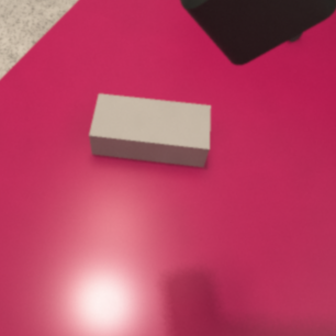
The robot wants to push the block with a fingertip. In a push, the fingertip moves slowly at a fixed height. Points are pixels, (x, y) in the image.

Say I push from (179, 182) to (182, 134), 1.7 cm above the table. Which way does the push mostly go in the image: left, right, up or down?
up

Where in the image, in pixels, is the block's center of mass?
(150, 130)

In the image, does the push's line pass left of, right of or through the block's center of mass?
Right of it

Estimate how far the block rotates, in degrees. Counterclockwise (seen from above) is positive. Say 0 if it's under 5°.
20
